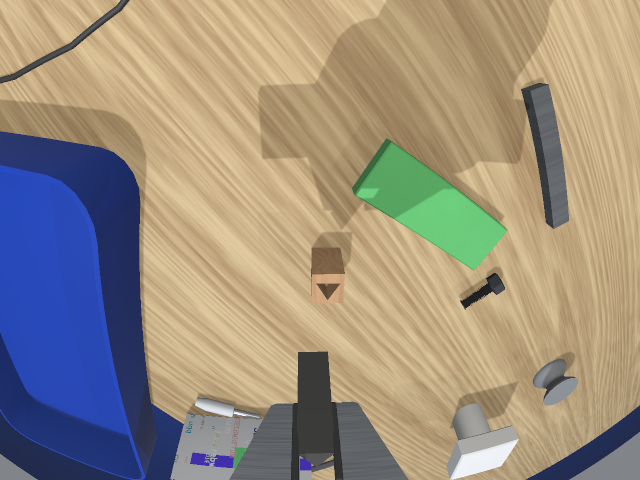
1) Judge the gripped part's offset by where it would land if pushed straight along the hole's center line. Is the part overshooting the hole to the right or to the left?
left
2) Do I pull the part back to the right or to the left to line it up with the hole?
right
